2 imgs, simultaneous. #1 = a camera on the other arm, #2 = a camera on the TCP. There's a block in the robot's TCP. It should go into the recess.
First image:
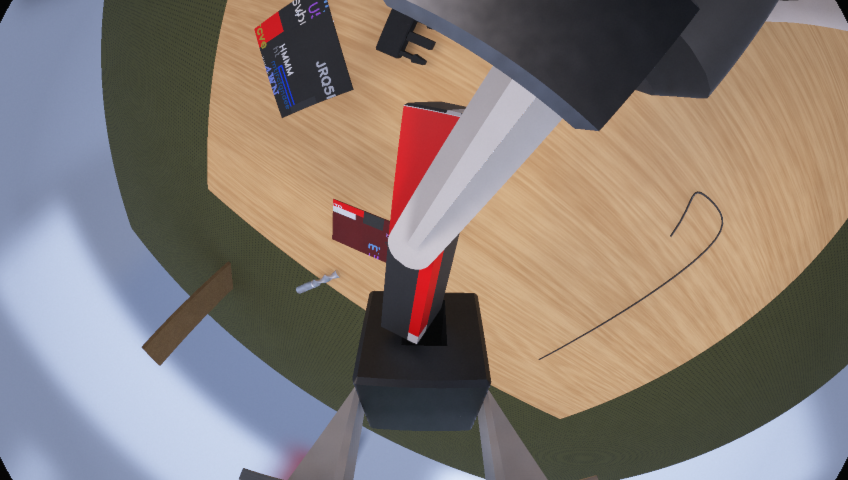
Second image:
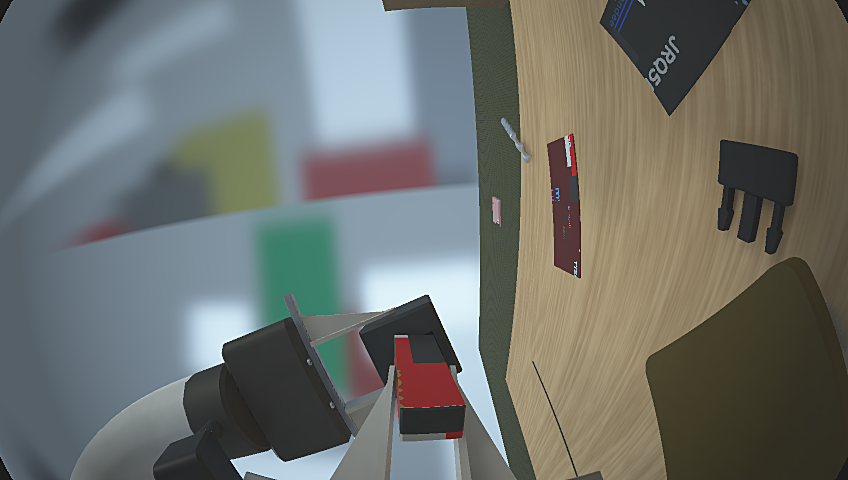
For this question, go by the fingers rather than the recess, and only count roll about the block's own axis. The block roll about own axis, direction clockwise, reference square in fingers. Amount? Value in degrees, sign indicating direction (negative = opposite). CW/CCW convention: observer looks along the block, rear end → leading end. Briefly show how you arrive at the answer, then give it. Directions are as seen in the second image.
Across its leading end, its midline runs from x=395, y=346 to x=431, y=346
Square in the fingers, that would run from x=395, y=347 to x=431, y=346
So it's rolled about 2° clockwise
Final answer: 2

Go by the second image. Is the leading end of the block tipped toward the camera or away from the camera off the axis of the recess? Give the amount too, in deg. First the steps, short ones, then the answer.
If it were straight, the block would be seen about 16° from end-on
It's seen about 22° from end-on
Its rear end leans 22 - 16 = 6° away from the camera, so its leading end points toward the camera
Final answer: toward, 6 degrees

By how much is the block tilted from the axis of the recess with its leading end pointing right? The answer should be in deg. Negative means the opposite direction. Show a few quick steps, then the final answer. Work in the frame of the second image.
Leading end at x=413, y=346
50 mm back along its center line: x=423, y=386
If it were straight, that would be at x=412, y=376
The difference has a component of 10.8 px right
At about 2.31 px/mm, that's 10.8 / 2.31 = 4.7 mm
Its rear end leans asin(4.7 / 50) = 5° that way, so its leading end points left
Final answer: -5

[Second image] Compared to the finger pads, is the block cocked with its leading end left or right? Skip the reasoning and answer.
left

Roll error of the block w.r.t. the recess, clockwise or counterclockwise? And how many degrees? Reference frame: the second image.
clockwise, 25 degrees

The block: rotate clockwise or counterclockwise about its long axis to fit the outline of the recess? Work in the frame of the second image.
counterclockwise

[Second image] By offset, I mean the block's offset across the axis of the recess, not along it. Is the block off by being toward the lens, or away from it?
Toward the lens, 3.9 mm.
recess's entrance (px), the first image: x=424, y=321
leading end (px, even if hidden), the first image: x=412, y=318
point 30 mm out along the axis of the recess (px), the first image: x=426, y=265
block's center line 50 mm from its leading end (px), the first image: x=432, y=204
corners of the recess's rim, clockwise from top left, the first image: x=404, y=299, x=444, y=300, x=447, y=345, x=401, y=345
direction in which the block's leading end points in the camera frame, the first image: [-0.14, 0.84, 0.52]
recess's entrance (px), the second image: x=419, y=351
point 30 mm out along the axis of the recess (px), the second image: x=419, y=367
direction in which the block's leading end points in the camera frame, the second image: [-0.12, -0.01, 0.99]
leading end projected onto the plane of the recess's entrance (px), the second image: x=413, y=345
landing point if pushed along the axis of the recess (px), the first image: x=412, y=323
